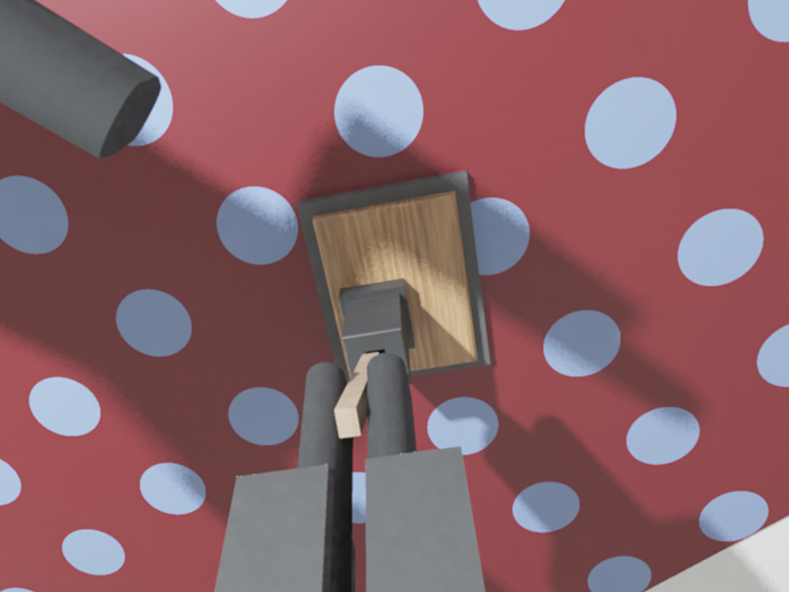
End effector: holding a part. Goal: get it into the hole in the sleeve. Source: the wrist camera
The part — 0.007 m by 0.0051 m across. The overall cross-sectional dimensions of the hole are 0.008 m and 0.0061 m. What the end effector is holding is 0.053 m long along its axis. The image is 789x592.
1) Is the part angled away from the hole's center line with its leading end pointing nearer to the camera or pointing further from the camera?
Further

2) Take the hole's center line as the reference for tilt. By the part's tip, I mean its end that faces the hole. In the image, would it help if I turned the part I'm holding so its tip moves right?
No

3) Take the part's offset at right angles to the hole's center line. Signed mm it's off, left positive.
1.5 mm

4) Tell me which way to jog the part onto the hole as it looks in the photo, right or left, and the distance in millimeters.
Right, 1.5 millimeters
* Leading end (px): [372, 364]
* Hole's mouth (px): [377, 361]
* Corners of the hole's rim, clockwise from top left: [365, 352], [384, 349], [389, 370], [370, 373]
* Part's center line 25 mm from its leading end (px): [362, 387]
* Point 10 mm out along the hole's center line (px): [377, 378]
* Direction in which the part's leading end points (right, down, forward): [0.13, -0.21, 0.97]
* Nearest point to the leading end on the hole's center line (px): [377, 363]
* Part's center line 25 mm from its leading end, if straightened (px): [371, 409]
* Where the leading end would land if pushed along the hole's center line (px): [372, 362]
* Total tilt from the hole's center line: 16 degrees
